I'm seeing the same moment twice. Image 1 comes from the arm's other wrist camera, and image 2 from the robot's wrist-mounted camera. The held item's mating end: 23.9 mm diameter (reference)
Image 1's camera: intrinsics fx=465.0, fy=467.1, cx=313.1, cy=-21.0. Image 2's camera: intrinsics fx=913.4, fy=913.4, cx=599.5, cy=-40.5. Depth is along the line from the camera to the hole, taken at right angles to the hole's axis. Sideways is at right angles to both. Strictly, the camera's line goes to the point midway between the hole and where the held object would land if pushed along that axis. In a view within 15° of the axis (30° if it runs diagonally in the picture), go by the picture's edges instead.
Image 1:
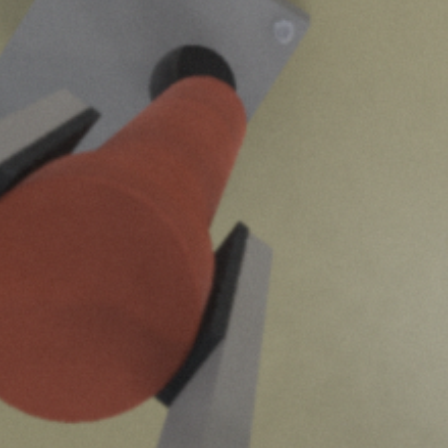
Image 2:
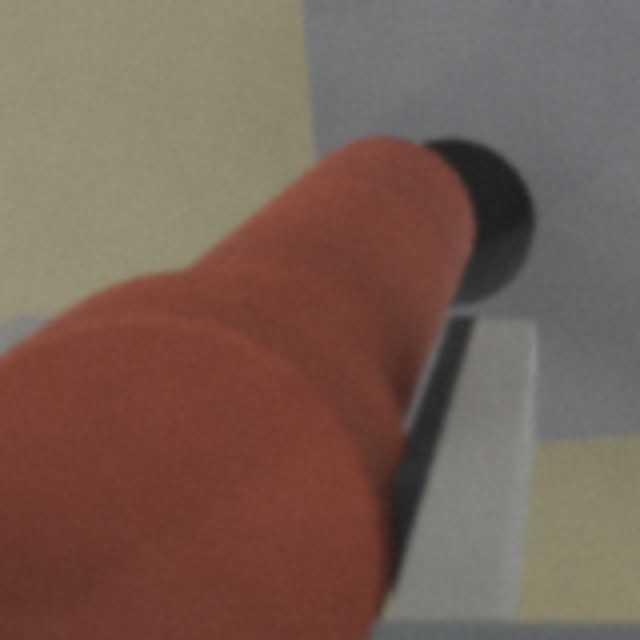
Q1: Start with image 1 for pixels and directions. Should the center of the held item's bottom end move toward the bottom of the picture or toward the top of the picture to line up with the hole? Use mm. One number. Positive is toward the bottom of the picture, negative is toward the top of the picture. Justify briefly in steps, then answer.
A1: Leading end at (200, 122), hole at (192, 88)
Gap along the axis ≈ 9.9 mm
Pushed straight in, it lands at (208, 111)
Its miss has a component of 23.1 px toward the bottom of the picture
Scale that way ≈ 3.6 px/mm
Offset = 23.1 / 3.6 = 6.4 mm
Answer: -6.4
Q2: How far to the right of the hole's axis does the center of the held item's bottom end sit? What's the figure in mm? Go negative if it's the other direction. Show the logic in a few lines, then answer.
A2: Leading end at (200, 122), hole at (192, 88)
Gap along the axis ≈ 9.9 mm
Pushed straight in, it lands at (208, 111)
Its miss has a component of 15.9 px right
Scale that way ≈ 3.61 px/mm
Offset = 15.9 / 3.61 = 4.4 mm
Answer: 4.4
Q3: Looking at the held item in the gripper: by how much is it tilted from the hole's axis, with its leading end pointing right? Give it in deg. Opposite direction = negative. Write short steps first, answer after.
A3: Leading end at (200, 122)
50 mm back along its center line: (123, 231)
If it were straight, that would be at (123, 230)
The difference has a component of 0.0 px right
At about 6.74 px/mm, that's 0.0 / 6.74 = 0.0 mm
Its tail end leans asin(0.0 / 50) = 0° that way
Answer: 0
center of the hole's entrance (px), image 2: (450, 222)
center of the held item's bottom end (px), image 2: (382, 227)
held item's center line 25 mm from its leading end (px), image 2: (328, 301)
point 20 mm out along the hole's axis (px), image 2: (425, 273)
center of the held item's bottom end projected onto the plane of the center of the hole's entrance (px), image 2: (397, 205)
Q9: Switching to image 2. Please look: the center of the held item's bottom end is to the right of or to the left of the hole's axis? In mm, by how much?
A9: 7.6 mm left
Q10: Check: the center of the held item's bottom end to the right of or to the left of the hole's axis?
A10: left
